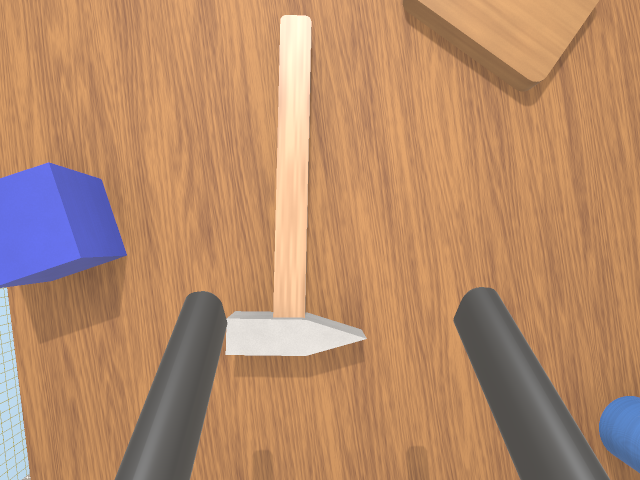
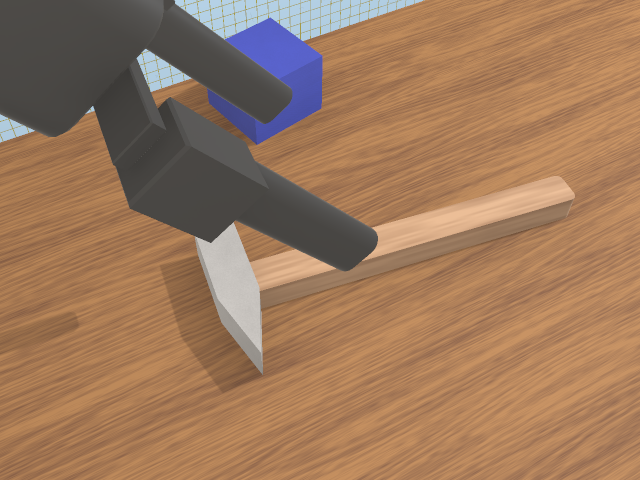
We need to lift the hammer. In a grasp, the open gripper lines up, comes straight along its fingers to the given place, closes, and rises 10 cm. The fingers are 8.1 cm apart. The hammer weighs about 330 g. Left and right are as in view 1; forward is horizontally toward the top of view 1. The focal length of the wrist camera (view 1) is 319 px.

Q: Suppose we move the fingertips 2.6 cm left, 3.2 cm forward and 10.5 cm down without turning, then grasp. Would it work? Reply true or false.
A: true
